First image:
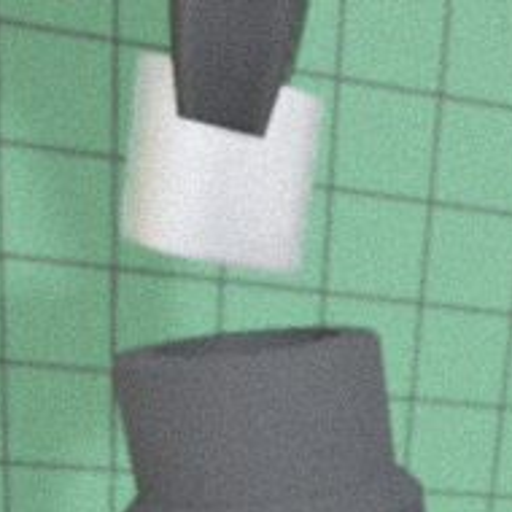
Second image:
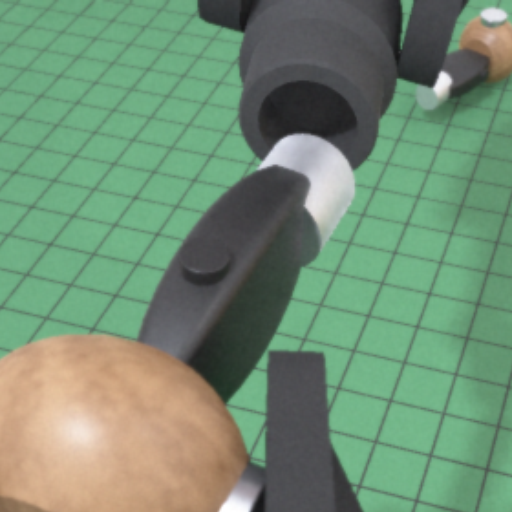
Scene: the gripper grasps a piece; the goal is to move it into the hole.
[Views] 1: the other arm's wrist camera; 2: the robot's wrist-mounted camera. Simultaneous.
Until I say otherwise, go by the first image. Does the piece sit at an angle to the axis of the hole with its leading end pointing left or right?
Left
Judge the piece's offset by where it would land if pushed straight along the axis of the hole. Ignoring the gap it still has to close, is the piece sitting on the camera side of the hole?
No
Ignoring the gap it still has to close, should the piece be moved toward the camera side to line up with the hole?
Yes
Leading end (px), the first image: (211, 254)
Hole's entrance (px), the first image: (247, 341)
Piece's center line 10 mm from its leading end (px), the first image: (232, 80)
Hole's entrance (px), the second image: (307, 126)
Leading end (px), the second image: (313, 173)
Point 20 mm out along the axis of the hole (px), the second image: (284, 249)
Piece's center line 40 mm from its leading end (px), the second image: (135, 434)
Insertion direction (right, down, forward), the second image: [0.09, -0.83, 0.54]
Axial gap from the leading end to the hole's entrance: 0.51 cm
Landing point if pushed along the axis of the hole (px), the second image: (318, 145)
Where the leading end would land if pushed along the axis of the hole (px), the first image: (225, 339)
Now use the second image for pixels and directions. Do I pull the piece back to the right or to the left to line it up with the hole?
left
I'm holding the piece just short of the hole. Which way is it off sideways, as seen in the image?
Right.
